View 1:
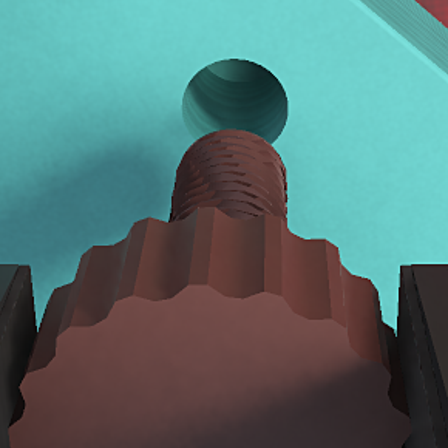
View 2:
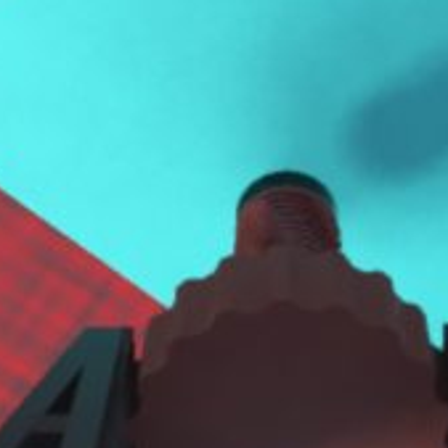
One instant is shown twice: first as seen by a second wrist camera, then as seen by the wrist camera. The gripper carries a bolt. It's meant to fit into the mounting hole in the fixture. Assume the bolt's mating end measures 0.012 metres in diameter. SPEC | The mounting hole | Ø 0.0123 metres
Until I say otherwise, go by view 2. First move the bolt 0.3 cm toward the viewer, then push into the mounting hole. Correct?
Not yet. That move goes the wrong way. Move the bolt 0.3 cm away from the viewer. Then guide it straight in.
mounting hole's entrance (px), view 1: [235, 108]
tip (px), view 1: [231, 176]
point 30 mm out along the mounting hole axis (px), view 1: [224, 236]
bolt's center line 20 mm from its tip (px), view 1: [224, 273]
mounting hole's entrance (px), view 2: [286, 218]
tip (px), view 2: [287, 232]
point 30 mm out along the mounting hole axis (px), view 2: [288, 336]
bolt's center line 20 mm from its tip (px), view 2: [288, 314]
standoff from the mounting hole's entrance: 1.1 cm
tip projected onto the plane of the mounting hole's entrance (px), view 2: [286, 193]
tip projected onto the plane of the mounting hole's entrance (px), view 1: [235, 134]
